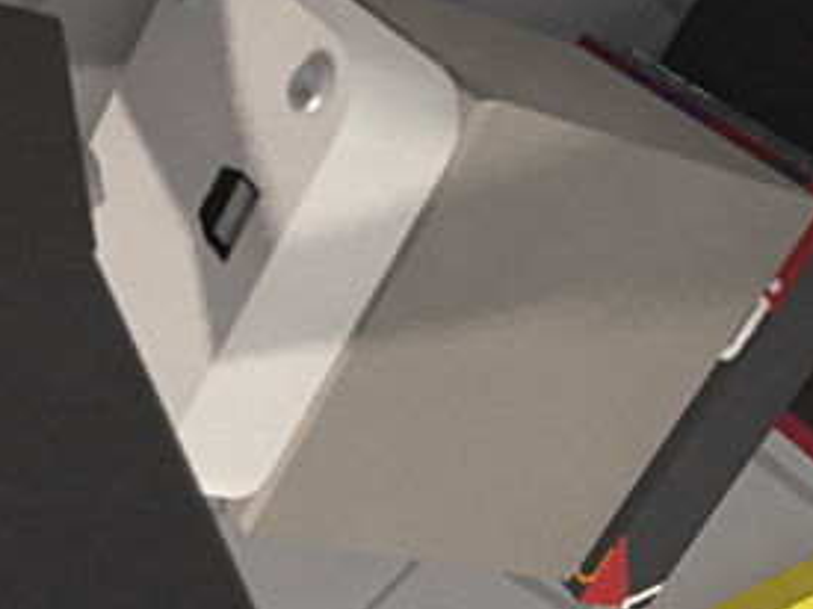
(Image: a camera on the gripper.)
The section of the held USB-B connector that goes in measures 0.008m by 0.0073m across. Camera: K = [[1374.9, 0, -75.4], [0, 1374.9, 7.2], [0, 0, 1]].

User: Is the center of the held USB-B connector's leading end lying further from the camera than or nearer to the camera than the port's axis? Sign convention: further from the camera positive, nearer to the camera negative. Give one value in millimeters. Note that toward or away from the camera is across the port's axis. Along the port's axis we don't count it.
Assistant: 9.5
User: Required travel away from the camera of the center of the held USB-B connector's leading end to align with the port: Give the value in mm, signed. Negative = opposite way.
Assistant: -9.5
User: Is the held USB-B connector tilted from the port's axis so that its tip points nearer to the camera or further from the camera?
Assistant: Further
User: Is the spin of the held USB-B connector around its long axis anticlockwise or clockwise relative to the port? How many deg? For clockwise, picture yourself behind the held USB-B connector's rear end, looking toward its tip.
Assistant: Clockwise, 32°
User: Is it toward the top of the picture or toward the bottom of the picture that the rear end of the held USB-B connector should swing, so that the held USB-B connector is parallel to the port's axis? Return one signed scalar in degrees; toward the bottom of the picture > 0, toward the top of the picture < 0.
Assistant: -2
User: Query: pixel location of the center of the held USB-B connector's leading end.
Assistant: (79, 185)
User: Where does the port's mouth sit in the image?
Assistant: (226, 209)
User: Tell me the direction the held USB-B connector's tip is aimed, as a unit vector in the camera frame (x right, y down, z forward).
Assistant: [0.85, 0.21, 0.48]
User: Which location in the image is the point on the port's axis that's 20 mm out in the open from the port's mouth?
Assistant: (55, 166)
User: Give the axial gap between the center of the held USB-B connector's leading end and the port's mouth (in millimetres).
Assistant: 11.6 mm
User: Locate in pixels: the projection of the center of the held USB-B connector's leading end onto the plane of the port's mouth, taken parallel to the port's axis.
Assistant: (171, 208)
